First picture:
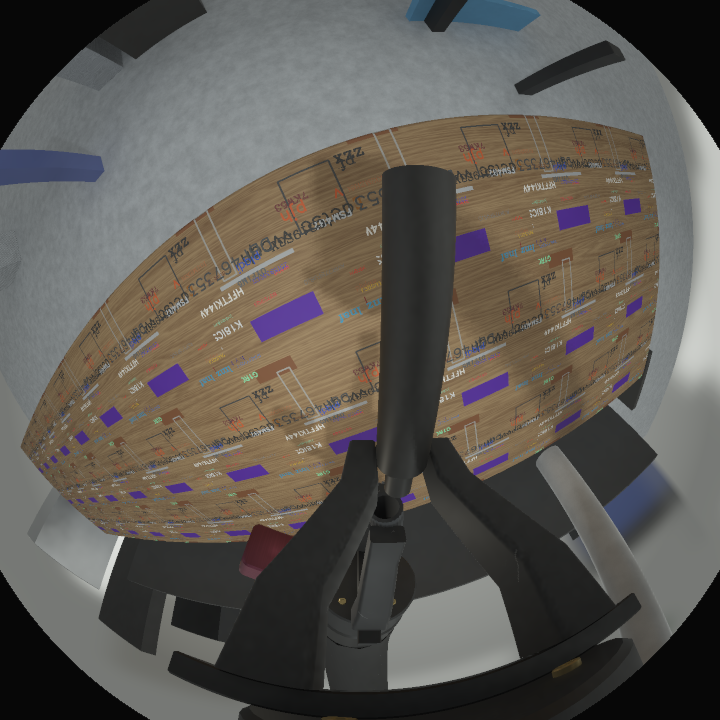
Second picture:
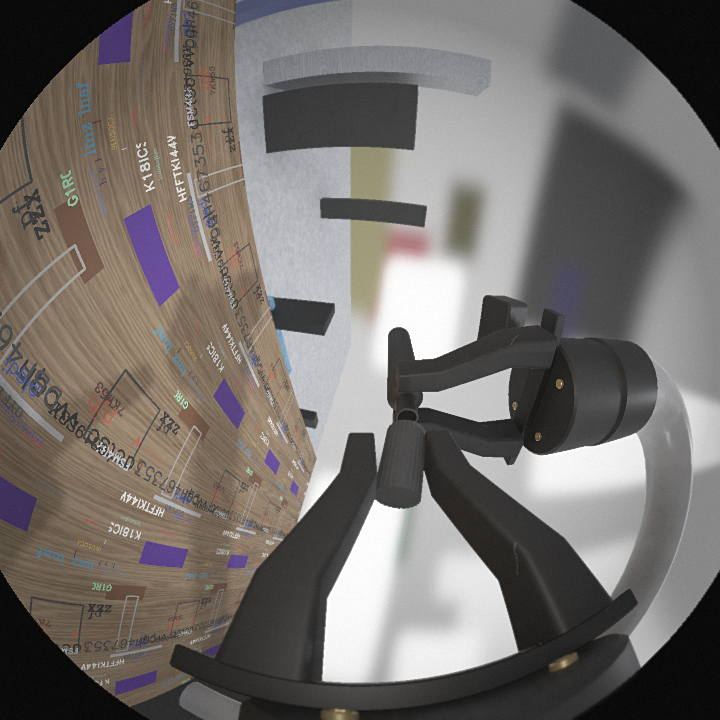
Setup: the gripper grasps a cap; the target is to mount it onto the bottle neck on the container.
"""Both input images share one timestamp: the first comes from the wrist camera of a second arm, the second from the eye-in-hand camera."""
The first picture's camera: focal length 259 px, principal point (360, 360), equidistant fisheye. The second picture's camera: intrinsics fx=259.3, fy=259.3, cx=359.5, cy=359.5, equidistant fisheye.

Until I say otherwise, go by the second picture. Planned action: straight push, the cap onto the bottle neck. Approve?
No. Swing the cap's rear end 9 degrees to the right and 5 degrees nearer to the camera, pivoting on its leading end. Shift the cap 0.8 mm to the right and 3.8 mm further from the camera. Then slide it straight on.
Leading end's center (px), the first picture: (385, 506)
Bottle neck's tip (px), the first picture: (397, 488)
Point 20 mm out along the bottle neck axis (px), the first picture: (393, 515)
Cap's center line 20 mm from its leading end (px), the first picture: (387, 524)
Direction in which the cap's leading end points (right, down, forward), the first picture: [-0.12, -0.86, -0.51]
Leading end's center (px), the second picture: (406, 433)
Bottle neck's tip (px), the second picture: (407, 417)
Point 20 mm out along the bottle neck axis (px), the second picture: (409, 449)
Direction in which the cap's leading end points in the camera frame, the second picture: [0.23, -0.52, 0.82]
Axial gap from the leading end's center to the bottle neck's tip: 14.8 mm
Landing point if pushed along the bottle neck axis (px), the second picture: (404, 411)
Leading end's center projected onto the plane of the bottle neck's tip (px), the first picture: (387, 485)
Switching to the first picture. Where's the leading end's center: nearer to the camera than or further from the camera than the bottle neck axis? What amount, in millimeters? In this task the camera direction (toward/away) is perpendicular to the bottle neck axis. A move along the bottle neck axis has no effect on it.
Further, 0.6 mm
